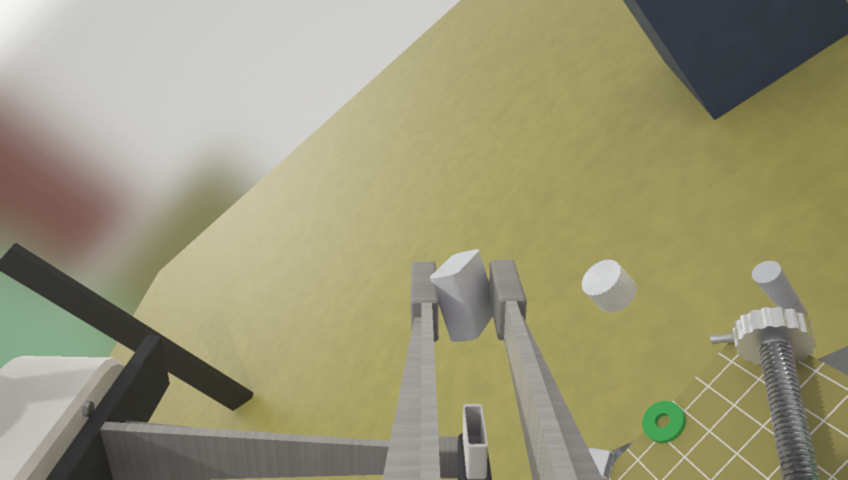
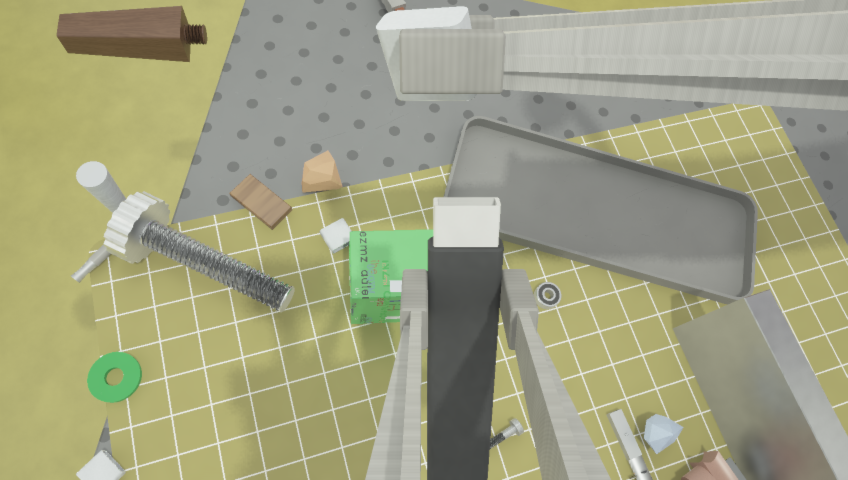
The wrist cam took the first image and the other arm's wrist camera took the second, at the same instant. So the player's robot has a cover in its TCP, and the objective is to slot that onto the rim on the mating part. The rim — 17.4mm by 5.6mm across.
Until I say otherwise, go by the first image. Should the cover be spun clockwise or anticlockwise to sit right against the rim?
anticlockwise
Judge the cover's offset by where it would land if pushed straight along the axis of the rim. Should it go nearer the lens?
Yes
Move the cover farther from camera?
No
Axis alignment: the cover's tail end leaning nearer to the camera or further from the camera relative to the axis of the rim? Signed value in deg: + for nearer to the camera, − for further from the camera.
-12.2
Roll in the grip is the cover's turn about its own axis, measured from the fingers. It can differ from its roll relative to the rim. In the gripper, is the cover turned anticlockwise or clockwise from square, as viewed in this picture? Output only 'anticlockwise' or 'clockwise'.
clockwise
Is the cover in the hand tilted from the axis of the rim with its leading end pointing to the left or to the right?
right
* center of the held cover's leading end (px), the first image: (475, 325)
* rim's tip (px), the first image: (475, 424)
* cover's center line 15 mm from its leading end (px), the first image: (459, 275)
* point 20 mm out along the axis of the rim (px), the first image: (476, 368)
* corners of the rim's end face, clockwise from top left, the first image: (463, 404), (481, 403), (488, 446), (467, 447)
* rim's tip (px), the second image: (466, 201)
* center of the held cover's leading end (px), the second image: (439, 91)
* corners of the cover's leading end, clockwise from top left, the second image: (407, 81), (484, 80), (474, 101), (394, 101)
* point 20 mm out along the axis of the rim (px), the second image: (469, 127)
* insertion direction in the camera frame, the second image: [0.00, 0.89, 0.46]
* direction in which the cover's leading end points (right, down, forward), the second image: [0.23, 0.69, 0.69]
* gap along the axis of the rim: 29 mm
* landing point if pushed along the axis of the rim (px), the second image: (437, 201)
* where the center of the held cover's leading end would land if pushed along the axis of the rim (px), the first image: (473, 406)
